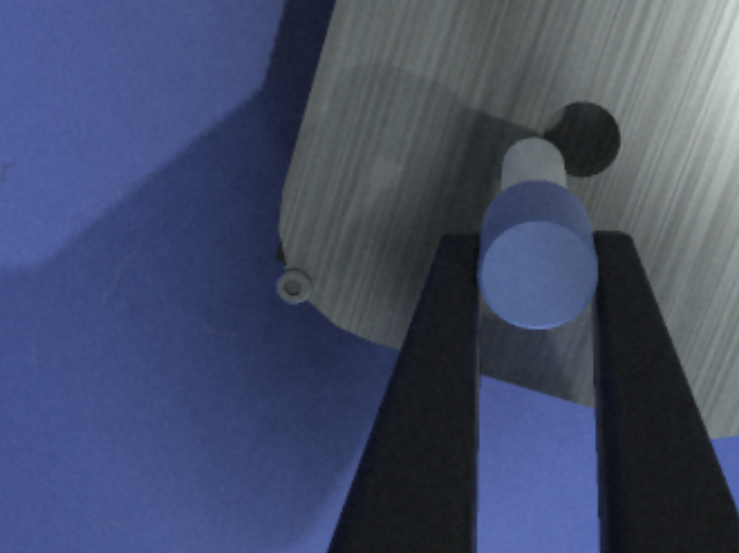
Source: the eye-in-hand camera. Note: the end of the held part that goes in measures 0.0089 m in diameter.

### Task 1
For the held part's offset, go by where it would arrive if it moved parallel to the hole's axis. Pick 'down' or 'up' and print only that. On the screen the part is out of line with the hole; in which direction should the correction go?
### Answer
up
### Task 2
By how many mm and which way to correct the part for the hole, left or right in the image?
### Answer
7 mm right
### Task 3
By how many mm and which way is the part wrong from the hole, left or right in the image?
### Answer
7 mm left
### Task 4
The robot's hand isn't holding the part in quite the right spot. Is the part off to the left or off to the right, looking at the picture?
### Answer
It's off to the left.
